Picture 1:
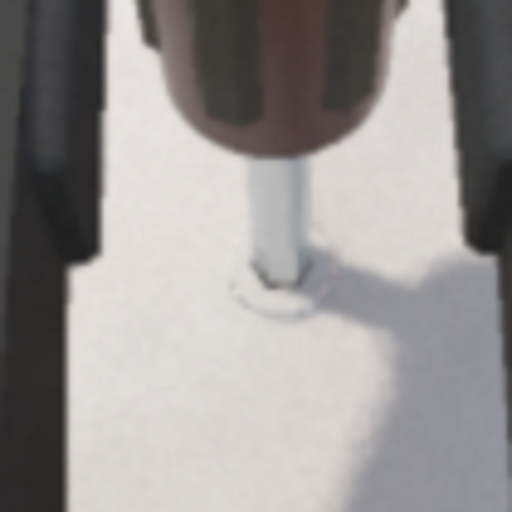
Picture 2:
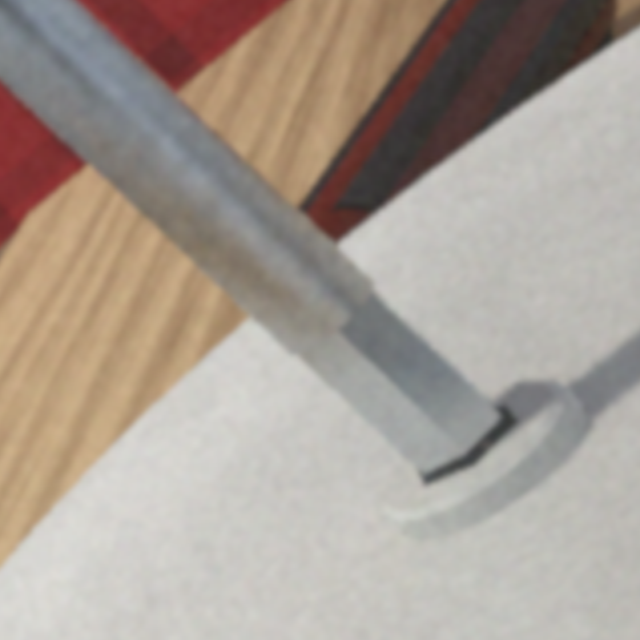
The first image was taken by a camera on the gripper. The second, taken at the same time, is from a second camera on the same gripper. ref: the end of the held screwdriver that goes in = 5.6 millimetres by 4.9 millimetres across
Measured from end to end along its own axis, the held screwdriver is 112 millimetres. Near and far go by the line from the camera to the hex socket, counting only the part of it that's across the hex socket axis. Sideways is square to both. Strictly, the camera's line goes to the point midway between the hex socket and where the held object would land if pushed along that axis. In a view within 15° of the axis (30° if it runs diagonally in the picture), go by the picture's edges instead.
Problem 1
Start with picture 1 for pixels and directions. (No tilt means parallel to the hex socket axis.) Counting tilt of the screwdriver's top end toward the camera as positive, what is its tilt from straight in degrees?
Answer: -3°
